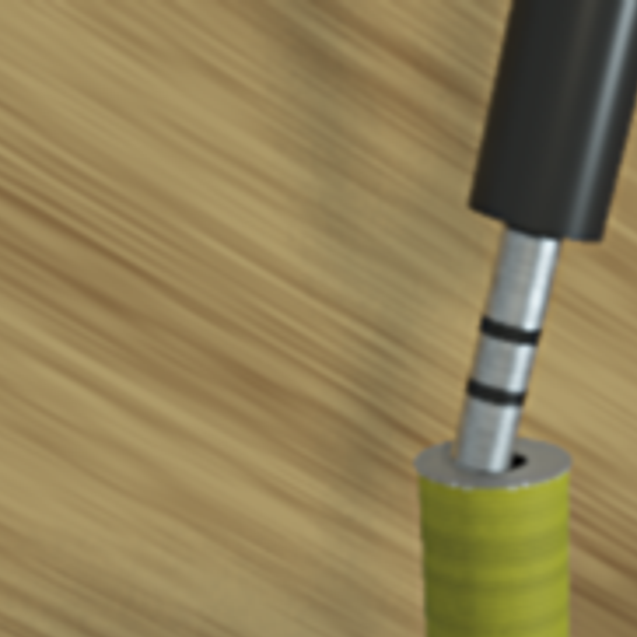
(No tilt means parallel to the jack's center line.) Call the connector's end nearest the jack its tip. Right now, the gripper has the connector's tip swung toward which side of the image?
Left

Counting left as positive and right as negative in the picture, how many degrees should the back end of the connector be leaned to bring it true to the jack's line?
14.5°

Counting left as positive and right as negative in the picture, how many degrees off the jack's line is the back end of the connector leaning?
-14.5°

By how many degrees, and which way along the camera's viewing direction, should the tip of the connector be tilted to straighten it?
5.1° away from the camera

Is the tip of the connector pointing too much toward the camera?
Yes

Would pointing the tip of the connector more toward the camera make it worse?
Yes

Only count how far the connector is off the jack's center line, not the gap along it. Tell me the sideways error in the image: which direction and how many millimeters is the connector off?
Left, 1 mm

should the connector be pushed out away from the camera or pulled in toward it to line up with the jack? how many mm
pushed out away from the camera, 3 mm

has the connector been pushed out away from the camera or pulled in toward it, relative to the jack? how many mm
pulled in toward the camera, 3 mm

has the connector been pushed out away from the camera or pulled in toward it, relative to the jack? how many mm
pulled in toward the camera, 3 mm
